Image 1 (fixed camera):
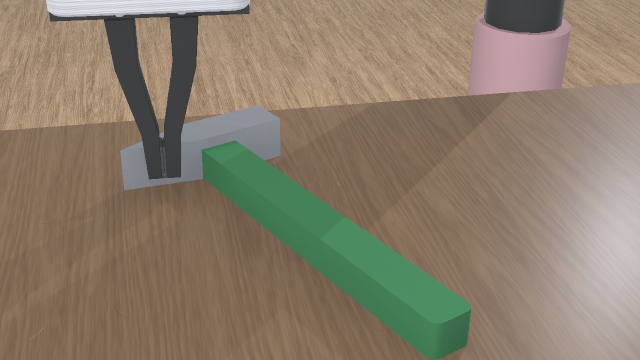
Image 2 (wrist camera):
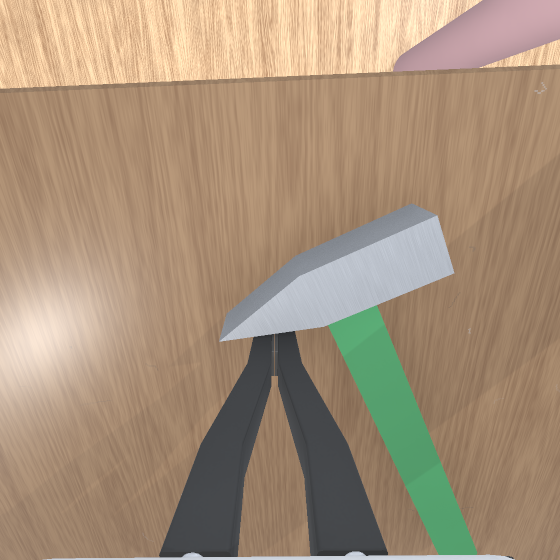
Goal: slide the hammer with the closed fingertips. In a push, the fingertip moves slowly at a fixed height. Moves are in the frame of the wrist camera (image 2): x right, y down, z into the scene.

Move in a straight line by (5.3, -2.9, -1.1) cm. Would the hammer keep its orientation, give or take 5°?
Yes

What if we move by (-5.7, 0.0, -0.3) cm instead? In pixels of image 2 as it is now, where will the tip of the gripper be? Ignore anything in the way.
(164, 339)

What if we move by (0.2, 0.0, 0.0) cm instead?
(278, 338)

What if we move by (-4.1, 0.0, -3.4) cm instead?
(177, 352)
